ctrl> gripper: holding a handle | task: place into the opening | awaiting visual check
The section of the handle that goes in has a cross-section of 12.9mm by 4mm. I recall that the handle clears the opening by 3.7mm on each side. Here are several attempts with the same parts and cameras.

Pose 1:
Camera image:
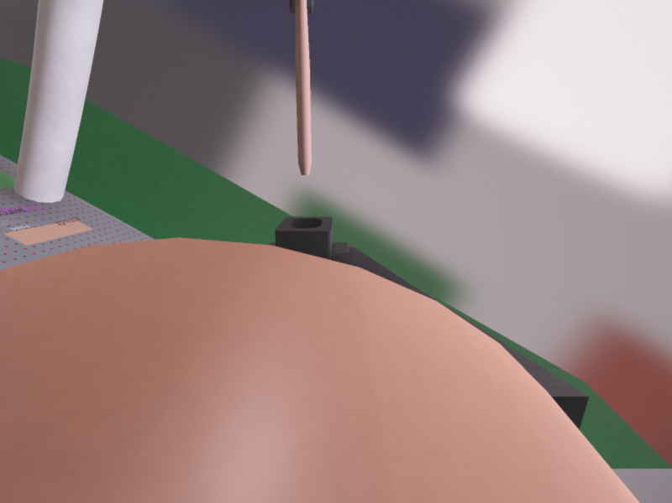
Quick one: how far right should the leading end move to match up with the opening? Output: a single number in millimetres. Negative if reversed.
0
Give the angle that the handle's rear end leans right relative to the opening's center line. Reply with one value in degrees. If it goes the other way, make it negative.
0
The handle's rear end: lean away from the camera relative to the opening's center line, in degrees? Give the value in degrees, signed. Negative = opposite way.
0
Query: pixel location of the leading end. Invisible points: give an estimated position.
[305, 174]

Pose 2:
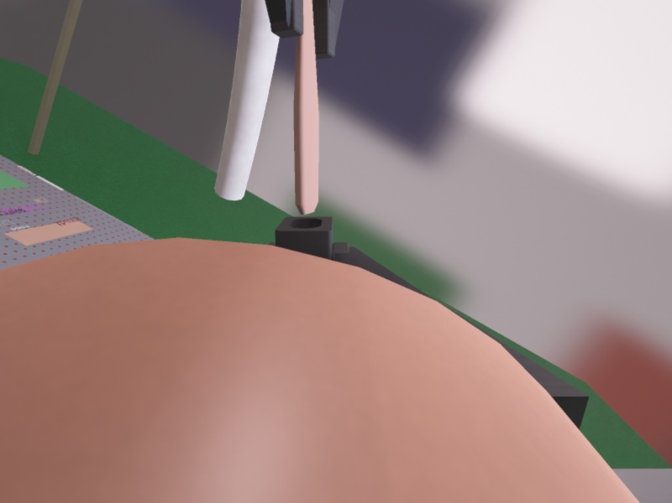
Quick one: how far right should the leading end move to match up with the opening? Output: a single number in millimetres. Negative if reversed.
0
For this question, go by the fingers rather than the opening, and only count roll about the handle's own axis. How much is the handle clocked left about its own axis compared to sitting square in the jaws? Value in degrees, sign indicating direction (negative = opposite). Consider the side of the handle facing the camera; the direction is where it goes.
6
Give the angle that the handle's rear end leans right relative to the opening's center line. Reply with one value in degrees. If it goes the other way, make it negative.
1
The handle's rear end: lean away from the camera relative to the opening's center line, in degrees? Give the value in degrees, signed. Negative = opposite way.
-2
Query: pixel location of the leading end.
[307, 212]

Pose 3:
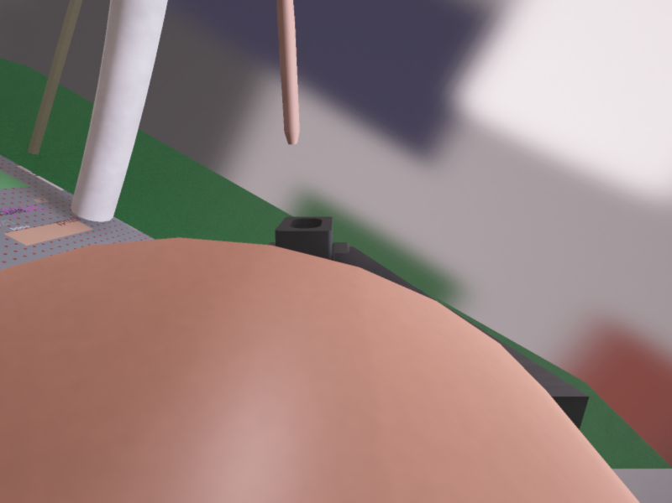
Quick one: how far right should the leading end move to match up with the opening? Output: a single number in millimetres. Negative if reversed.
4
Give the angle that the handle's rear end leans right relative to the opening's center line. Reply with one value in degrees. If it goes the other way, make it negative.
-1
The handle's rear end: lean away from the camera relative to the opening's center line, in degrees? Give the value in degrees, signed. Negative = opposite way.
-6
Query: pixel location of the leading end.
[292, 143]

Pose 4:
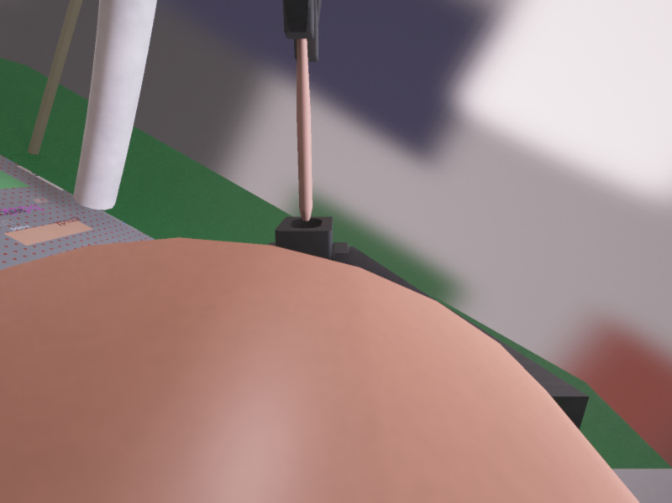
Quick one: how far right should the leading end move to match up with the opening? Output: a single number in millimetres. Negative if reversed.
0
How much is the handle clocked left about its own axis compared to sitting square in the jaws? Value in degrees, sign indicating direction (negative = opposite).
0
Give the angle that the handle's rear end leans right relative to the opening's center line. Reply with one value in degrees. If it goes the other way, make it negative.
0
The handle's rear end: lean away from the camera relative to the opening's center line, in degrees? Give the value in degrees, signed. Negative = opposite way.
0
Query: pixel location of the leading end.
[306, 219]
